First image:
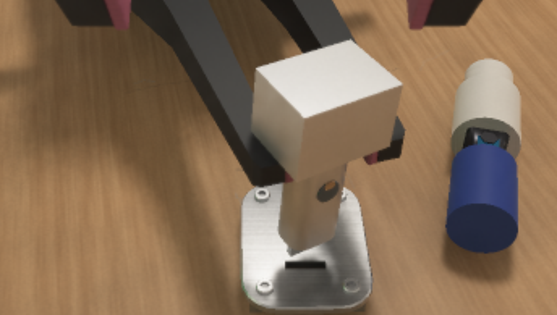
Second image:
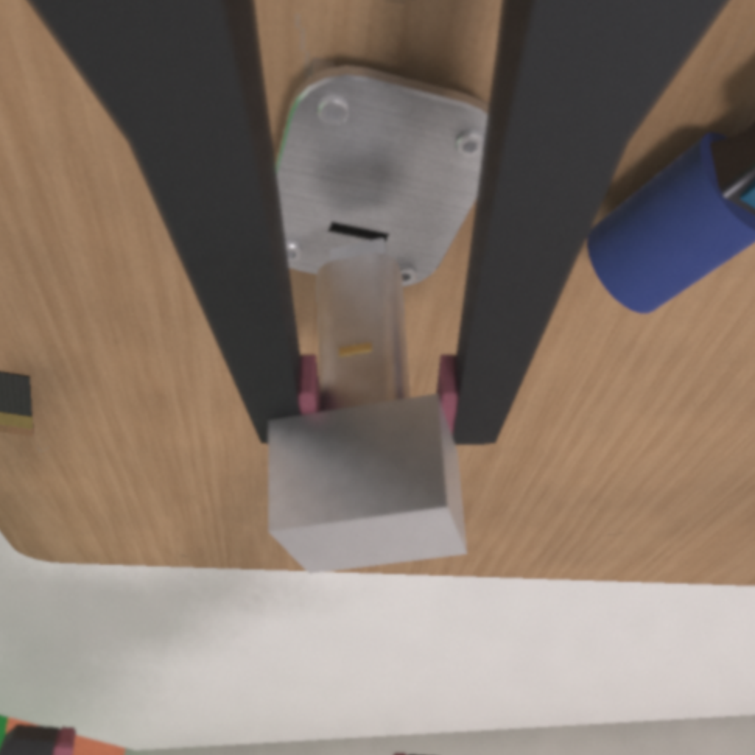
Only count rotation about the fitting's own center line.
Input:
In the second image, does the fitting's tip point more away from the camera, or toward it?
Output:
away
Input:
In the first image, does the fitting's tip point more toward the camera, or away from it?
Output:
away
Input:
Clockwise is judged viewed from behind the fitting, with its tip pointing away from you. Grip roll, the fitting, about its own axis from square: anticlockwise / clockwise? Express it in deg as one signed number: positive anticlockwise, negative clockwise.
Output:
13
